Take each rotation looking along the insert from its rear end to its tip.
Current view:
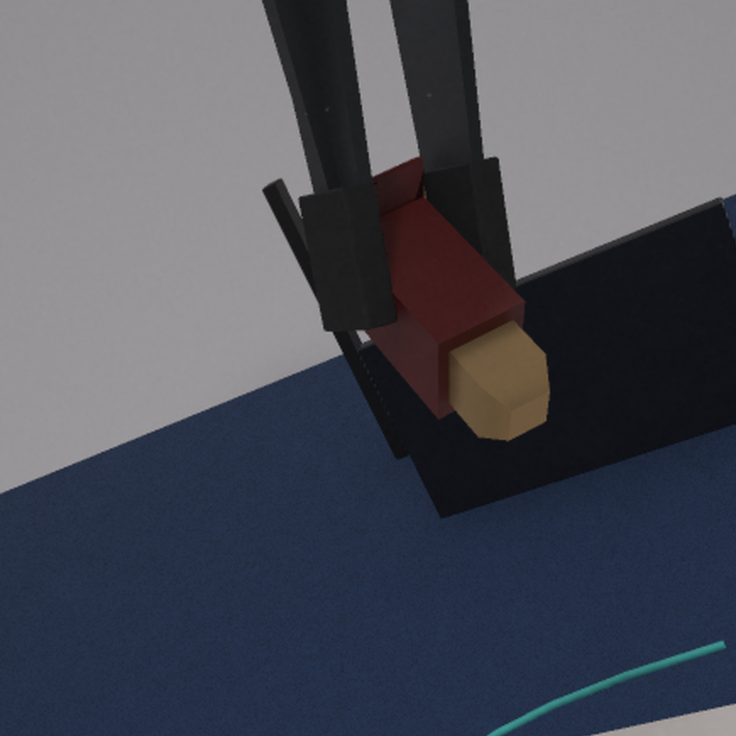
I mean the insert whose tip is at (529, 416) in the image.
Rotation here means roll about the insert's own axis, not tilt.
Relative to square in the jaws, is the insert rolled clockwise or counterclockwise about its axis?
clockwise
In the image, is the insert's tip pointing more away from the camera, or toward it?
toward
